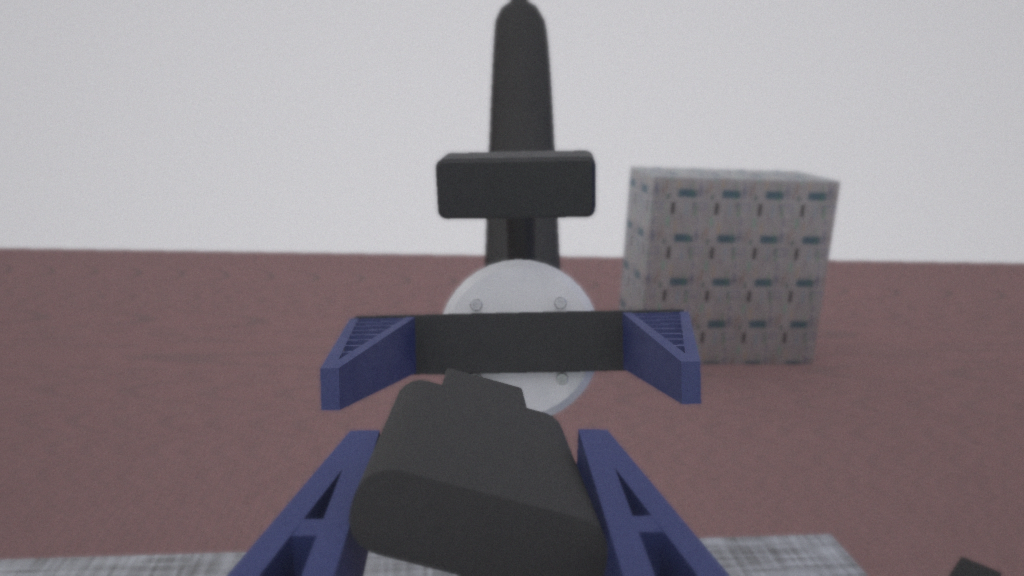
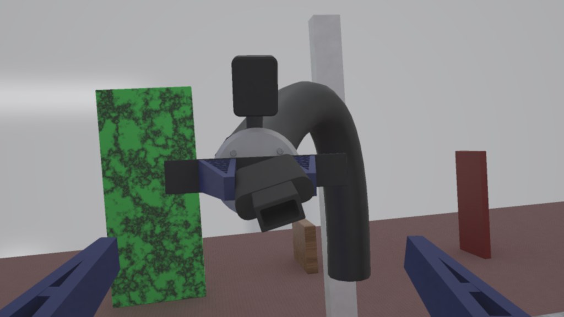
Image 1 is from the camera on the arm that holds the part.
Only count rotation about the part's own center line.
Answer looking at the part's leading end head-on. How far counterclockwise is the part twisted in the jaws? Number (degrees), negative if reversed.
16
